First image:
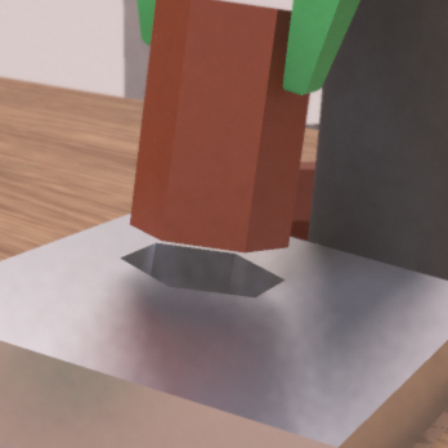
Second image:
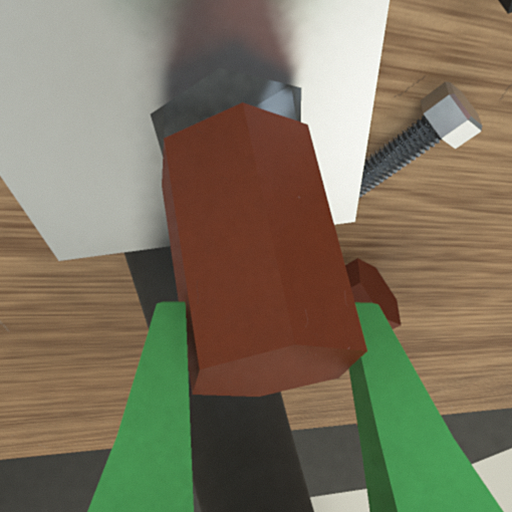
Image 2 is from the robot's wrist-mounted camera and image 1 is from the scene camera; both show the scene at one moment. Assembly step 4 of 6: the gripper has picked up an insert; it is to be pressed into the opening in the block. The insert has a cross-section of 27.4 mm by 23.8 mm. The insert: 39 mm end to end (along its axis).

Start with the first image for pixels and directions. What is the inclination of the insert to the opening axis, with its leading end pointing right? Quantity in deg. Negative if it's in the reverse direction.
3
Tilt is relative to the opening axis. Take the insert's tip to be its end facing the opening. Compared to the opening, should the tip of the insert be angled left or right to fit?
Left.
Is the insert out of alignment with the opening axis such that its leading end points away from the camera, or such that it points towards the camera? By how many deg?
6 deg towards
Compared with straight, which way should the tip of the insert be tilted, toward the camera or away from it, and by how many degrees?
Away from the camera, 6°
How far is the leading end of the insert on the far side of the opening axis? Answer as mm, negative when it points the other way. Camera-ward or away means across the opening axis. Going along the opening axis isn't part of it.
-0.2
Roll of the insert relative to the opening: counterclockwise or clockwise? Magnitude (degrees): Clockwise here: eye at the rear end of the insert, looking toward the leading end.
12 deg clockwise
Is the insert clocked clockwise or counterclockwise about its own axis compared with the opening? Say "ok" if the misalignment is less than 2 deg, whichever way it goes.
clockwise
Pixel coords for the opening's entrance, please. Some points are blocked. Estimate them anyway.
(203, 269)
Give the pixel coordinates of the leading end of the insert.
(209, 236)
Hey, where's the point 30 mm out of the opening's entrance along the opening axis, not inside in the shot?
(233, 98)
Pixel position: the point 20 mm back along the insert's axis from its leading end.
(224, 119)
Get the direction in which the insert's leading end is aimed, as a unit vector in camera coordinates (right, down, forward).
[-0.14, 0.96, 0.22]
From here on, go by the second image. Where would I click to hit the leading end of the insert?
(230, 156)
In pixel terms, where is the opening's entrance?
(228, 130)
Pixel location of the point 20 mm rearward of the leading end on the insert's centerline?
(251, 259)
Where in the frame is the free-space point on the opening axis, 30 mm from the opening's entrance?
(243, 279)
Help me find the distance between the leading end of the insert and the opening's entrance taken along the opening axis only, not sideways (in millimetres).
6.0
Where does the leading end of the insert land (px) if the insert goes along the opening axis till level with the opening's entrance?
(228, 129)
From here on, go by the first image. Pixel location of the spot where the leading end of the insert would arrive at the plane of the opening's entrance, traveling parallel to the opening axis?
(203, 269)
